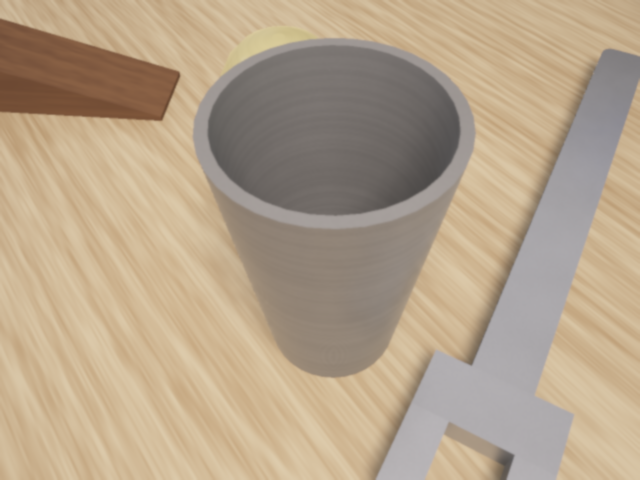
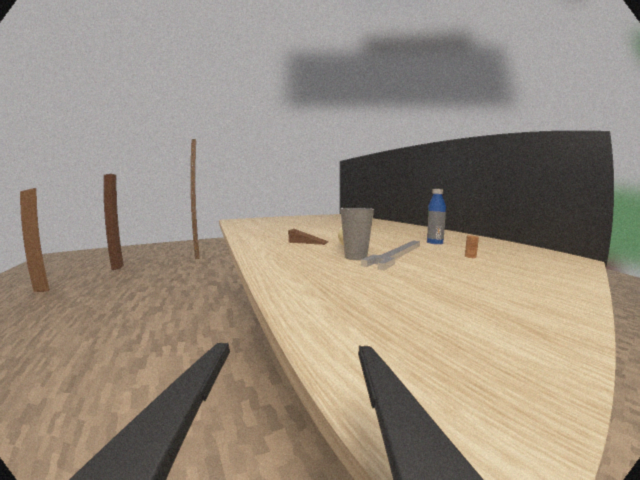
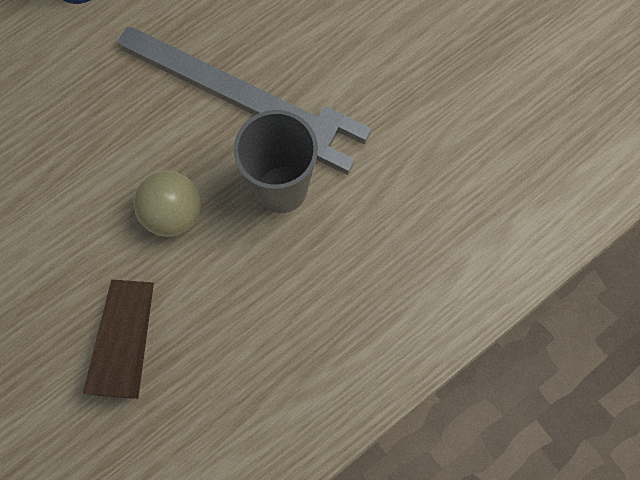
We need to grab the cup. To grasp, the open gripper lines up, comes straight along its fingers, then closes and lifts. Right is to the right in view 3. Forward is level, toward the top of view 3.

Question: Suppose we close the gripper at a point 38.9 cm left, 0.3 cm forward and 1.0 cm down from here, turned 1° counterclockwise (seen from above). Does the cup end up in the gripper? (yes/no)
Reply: yes
